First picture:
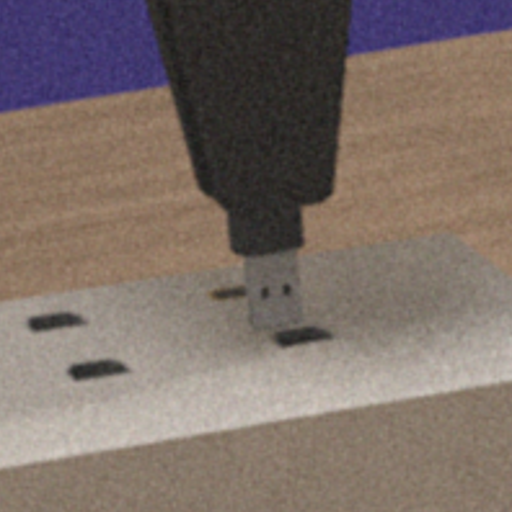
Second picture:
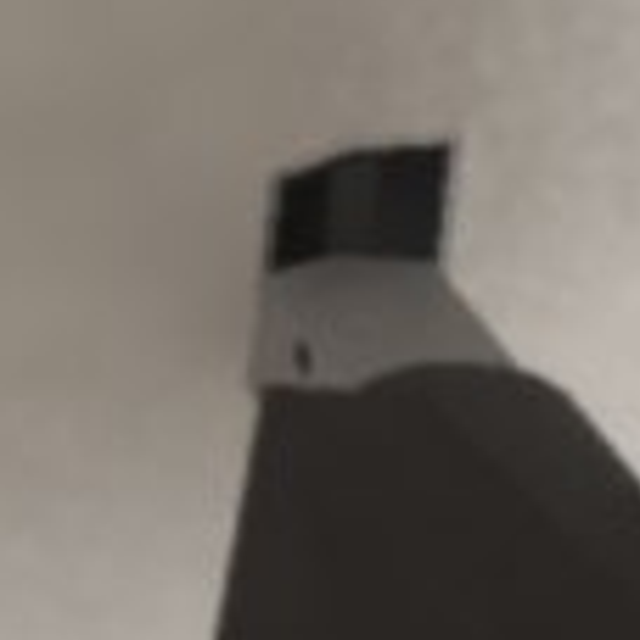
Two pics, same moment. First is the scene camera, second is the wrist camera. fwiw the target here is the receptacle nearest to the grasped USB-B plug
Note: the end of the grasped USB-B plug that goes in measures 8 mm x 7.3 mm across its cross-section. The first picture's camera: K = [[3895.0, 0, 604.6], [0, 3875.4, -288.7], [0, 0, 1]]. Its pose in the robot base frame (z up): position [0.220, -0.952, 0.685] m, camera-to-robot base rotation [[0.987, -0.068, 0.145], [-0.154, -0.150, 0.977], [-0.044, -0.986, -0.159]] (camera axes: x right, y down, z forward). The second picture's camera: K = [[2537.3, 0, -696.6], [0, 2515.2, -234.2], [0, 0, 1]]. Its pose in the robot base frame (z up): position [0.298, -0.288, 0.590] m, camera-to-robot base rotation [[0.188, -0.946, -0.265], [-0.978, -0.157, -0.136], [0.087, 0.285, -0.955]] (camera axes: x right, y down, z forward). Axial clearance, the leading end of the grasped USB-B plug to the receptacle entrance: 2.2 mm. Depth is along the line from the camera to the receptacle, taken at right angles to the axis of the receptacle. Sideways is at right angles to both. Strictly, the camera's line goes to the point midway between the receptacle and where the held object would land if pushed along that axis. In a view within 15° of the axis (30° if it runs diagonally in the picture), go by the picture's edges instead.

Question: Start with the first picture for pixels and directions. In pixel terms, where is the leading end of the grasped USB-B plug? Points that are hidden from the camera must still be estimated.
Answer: (274,323)
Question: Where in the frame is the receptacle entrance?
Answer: (301,335)
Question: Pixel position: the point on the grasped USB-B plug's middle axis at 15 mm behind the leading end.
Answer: (265,230)
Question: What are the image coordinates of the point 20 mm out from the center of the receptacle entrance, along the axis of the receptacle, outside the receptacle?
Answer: (294,215)
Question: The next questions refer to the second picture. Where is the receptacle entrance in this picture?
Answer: (358,233)
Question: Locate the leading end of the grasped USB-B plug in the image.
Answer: (334,333)
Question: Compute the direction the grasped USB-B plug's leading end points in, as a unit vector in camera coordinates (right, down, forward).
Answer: [0.03, -0.29, 0.96]
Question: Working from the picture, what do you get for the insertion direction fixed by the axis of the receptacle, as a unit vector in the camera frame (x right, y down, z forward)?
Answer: [-0.09, -0.28, 0.95]
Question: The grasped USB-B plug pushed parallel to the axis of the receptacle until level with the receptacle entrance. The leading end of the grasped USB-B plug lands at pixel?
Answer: (311,309)
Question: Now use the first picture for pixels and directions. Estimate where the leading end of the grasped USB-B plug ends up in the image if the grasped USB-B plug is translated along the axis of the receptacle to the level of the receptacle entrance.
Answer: (275,336)
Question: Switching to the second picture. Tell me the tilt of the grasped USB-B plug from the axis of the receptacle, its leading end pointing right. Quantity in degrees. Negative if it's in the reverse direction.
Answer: 5
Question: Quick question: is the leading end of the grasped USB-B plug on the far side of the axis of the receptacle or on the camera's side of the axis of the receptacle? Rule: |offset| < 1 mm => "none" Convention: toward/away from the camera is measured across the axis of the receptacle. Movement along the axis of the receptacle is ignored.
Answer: far side
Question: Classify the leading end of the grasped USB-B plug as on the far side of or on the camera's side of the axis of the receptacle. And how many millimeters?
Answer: far side, 1.4 mm
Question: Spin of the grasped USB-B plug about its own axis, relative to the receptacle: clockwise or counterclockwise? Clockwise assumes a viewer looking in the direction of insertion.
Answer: clockwise
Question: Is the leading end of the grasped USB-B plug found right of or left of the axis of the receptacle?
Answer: left
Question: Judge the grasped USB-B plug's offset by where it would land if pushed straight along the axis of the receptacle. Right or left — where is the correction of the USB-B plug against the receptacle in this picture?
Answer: Right
